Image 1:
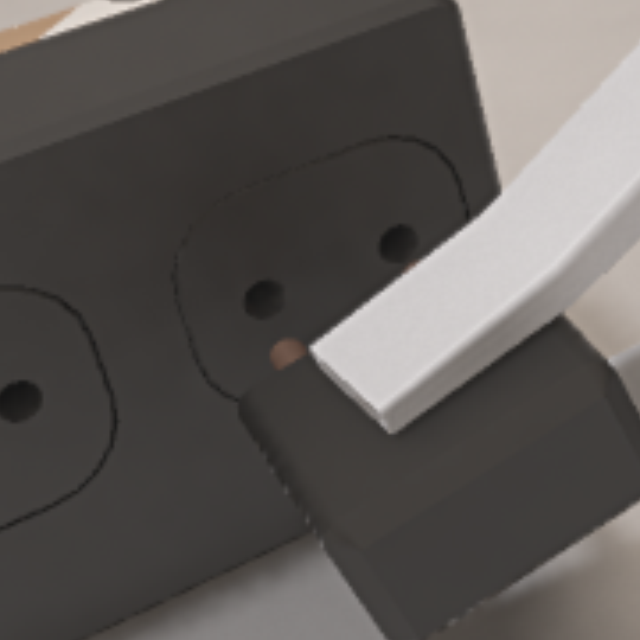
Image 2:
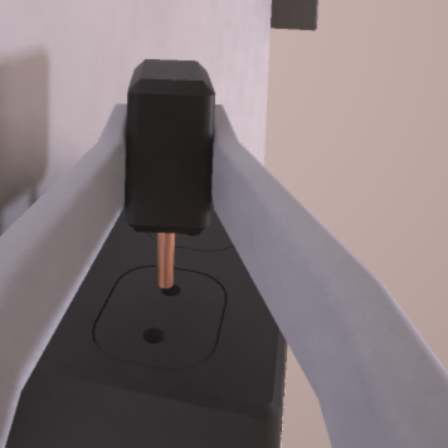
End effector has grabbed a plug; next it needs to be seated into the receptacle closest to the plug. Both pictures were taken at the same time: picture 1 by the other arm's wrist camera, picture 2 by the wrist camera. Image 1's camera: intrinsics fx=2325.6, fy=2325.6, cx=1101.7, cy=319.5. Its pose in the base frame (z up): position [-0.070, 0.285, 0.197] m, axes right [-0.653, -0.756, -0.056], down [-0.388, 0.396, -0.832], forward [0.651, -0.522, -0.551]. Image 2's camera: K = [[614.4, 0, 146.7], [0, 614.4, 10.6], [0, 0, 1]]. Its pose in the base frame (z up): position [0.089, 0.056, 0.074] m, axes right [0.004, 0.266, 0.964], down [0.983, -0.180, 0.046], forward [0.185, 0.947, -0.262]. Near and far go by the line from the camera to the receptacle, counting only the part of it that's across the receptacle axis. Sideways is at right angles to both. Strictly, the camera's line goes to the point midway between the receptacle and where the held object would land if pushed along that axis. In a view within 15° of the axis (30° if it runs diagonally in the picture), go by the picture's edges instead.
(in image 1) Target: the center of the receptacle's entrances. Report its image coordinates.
[332, 271]
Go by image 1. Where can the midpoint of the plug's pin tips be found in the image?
[352, 312]
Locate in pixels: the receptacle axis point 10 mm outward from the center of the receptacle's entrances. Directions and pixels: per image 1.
[366, 300]
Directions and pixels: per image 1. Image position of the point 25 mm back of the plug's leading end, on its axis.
[421, 401]
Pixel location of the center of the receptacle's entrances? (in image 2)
[162, 311]
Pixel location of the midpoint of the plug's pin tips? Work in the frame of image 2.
[164, 267]
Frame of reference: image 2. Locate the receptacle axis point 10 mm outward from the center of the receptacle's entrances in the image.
[162, 277]
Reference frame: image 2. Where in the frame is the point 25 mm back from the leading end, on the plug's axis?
[167, 176]
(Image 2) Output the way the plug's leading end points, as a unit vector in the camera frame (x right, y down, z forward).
[-0.03, 1.00, 0.07]
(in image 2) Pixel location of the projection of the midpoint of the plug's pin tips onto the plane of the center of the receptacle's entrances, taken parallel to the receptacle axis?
[164, 305]
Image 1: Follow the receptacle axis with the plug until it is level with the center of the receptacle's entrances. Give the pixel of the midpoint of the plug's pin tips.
[314, 279]
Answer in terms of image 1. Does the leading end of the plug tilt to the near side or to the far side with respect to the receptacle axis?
far side
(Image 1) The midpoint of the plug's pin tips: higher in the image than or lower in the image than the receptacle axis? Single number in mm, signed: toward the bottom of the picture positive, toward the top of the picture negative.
2
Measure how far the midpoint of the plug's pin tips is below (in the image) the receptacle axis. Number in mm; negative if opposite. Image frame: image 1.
2
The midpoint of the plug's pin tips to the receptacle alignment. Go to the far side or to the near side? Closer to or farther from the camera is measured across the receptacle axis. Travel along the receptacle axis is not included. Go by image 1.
far side
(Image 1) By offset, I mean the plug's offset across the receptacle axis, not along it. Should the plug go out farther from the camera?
Yes
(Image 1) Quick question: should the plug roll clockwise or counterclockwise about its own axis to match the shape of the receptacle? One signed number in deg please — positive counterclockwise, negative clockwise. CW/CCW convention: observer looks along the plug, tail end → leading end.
-13.4
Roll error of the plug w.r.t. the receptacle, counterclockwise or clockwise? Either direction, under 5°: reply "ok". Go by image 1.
counterclockwise
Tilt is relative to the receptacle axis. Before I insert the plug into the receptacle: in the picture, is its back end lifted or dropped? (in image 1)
Dropped
